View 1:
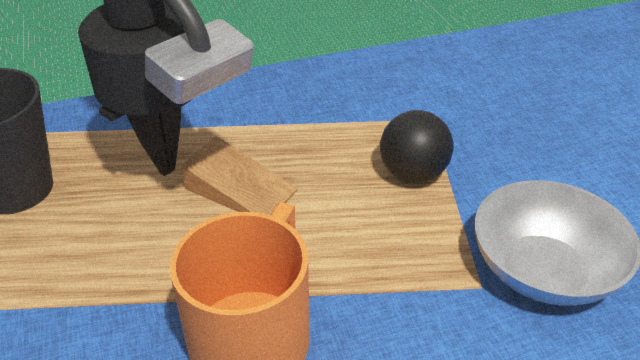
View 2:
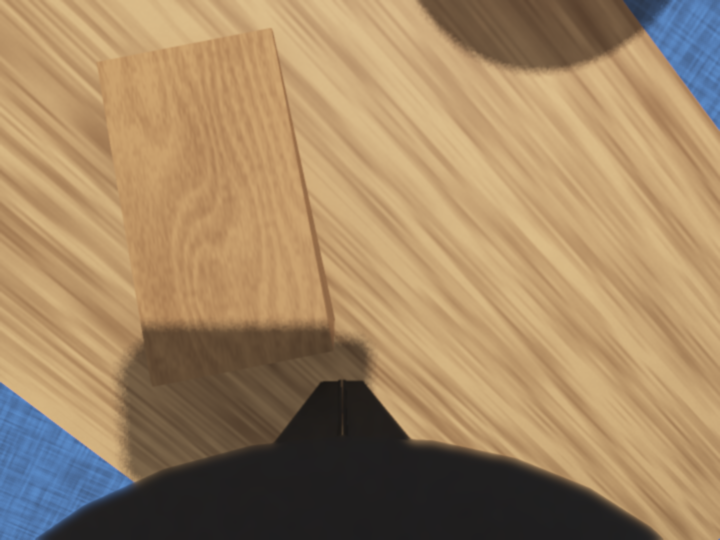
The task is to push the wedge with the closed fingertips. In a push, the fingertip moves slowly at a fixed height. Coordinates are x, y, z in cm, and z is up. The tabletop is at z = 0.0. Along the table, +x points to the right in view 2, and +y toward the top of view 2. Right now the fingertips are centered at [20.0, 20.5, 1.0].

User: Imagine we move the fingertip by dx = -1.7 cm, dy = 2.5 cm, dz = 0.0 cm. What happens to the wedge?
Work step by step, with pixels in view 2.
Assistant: The push goes from [342, 386] to [283, 308].
In view 2, it goes mostly up.
The center of mass is at [229, 242].
The push's line passes through the center of mass.
Pushing up, through the center of mass, slides it with almost no turn.
Answer: It slides along with almost no turn.
